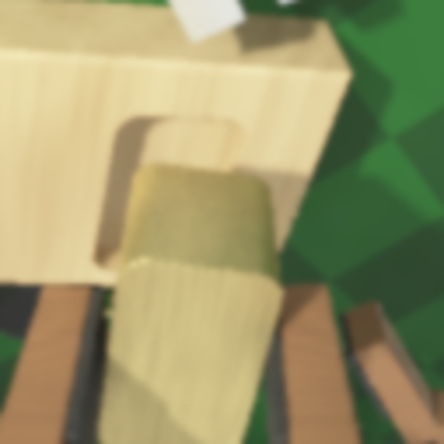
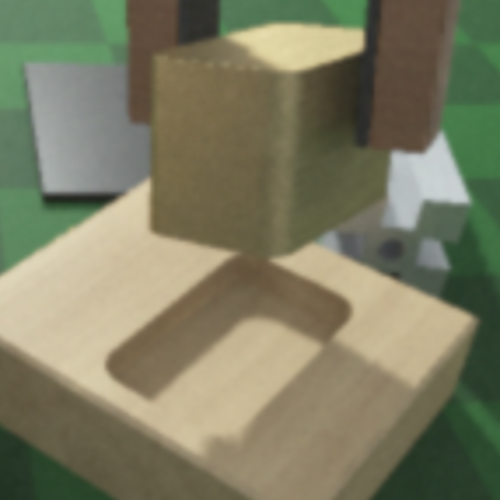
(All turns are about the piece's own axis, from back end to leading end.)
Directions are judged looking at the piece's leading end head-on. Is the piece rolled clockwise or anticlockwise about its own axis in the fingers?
anticlockwise
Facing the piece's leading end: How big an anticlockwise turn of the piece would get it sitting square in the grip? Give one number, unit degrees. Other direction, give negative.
-9.9
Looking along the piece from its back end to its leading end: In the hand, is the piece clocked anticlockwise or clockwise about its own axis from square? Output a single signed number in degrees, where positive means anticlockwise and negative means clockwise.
-9.9
